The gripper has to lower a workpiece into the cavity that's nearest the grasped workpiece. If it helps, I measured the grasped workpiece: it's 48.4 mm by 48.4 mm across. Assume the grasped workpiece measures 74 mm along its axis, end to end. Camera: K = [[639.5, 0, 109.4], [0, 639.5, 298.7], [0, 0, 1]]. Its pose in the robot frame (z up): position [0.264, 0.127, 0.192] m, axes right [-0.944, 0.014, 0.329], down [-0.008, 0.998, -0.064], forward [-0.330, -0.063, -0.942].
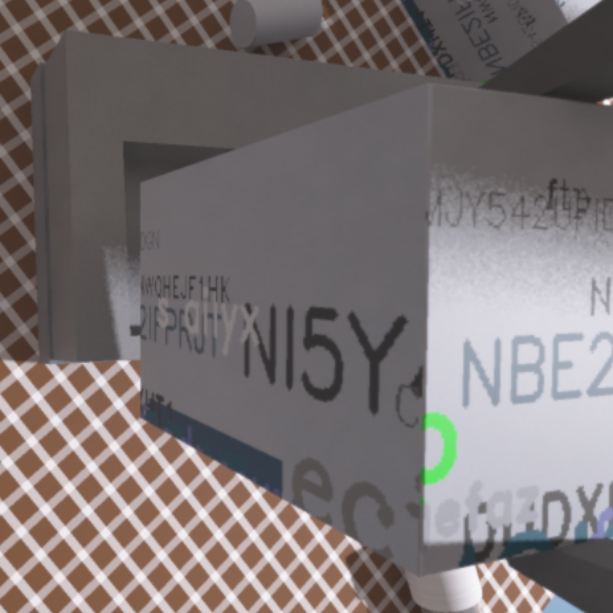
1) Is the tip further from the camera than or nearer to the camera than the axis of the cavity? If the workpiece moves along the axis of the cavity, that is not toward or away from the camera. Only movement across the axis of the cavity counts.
nearer

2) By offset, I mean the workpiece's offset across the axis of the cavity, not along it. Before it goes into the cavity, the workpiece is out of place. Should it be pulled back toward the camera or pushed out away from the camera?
Pushed out

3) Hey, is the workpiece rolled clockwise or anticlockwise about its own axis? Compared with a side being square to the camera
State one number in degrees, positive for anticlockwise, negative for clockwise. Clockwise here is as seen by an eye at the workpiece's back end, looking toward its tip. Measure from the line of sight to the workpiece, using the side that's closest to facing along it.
+5

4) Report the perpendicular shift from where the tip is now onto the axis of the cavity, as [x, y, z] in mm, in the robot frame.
[-11.4, -18.8, 0.0]

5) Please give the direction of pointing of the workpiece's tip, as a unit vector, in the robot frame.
[0.00, -0.10, -0.99]

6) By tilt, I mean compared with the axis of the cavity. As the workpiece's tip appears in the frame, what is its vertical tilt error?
Tip tilted up

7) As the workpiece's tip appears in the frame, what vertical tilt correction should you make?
Tip tilted down

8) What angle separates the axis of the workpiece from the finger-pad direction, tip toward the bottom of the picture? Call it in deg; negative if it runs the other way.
-6

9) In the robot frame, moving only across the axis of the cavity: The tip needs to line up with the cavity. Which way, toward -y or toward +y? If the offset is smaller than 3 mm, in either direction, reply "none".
-y

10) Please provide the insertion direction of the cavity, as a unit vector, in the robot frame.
[0.00, 0.00, -1.00]

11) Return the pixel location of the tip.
(243, 299)

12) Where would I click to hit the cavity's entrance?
(214, 239)

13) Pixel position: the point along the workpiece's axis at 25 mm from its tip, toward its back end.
(316, 304)

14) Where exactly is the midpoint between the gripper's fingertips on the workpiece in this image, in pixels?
(502, 322)

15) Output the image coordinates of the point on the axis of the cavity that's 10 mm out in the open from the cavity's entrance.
(232, 233)

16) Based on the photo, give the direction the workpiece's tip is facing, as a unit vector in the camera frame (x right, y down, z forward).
[-0.33, -0.04, 0.94]

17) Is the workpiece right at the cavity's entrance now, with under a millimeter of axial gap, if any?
no

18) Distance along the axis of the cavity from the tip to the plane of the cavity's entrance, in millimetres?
33.1 mm

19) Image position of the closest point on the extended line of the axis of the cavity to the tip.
(284, 216)

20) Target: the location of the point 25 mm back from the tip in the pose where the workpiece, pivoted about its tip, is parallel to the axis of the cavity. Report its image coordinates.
(315, 290)

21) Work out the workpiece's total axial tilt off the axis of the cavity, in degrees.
6°
